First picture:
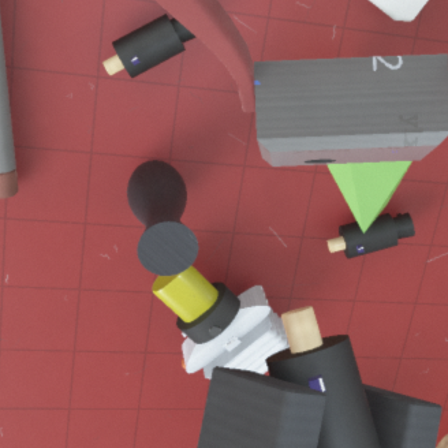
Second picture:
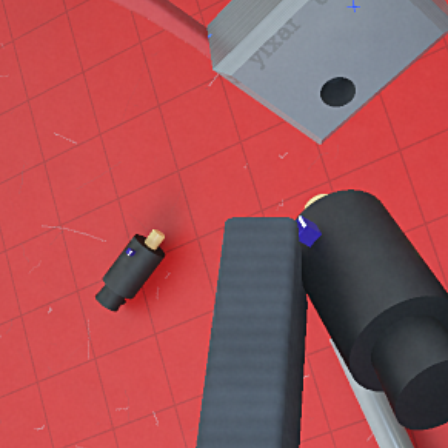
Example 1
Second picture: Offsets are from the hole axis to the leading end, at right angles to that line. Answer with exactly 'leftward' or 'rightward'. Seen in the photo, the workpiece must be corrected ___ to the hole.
rightward
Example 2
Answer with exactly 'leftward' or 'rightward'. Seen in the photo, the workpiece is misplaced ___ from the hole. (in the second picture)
leftward
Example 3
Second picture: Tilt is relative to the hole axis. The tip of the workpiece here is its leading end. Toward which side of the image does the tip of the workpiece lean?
Left
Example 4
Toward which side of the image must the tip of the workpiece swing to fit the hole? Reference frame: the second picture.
Right
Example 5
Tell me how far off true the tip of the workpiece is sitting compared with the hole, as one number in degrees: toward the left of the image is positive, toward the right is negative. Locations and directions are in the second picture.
13°
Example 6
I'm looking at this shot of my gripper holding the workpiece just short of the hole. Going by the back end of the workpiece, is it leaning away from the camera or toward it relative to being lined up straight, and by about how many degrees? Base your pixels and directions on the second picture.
Toward the camera, 5°
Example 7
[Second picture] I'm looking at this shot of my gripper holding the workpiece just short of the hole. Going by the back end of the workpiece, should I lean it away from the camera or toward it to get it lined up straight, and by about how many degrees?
Away from the camera, 5°
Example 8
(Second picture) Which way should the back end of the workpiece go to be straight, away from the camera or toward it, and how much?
Away from the camera, 5 degrees.
